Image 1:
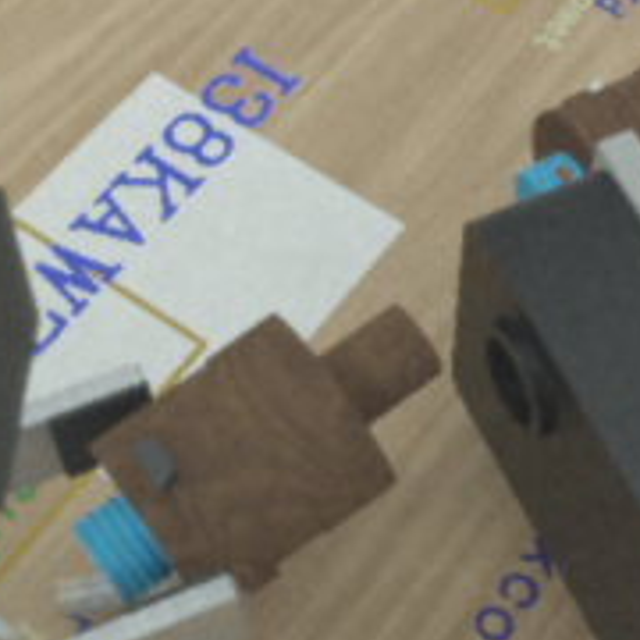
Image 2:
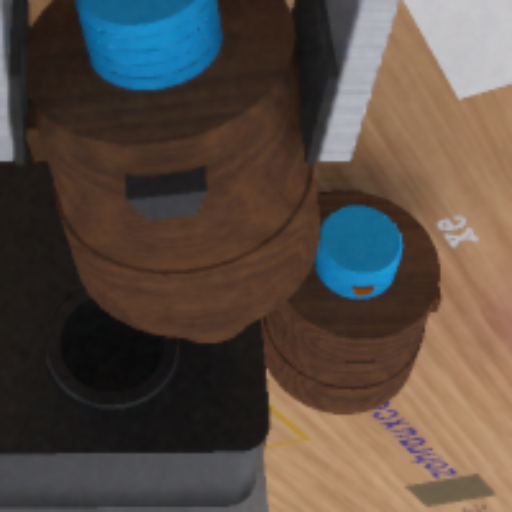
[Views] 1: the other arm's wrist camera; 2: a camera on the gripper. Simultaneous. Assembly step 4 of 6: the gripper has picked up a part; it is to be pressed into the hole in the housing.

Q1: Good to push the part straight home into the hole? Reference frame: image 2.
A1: No. Swing the part's back end 10.6 degrees to the right and 8.4 degrees nearer to the camera, pivoting on its tip. Shift the part 15 mm to the left and 3 mm nearer to the camera. Then push it straight in.
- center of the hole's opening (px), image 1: x=508, y=383
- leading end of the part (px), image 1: x=419, y=337
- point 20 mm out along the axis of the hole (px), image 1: x=398, y=429
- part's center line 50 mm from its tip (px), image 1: x=171, y=514
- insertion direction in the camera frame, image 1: [0.89, -0.37, 0.26]
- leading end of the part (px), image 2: x=210, y=304
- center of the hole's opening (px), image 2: x=112, y=342
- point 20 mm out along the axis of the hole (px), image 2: x=111, y=282
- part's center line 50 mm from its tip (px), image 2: x=160, y=67
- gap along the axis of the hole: 9 mm
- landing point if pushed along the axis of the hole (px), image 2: x=206, y=330
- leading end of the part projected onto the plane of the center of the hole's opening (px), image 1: x=466, y=317

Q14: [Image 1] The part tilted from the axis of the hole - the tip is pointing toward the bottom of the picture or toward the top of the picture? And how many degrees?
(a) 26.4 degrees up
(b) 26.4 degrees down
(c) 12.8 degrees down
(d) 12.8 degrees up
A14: d

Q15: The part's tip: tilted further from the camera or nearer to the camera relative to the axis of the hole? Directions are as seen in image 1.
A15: nearer

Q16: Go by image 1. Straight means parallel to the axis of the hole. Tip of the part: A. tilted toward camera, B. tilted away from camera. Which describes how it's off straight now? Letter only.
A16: A
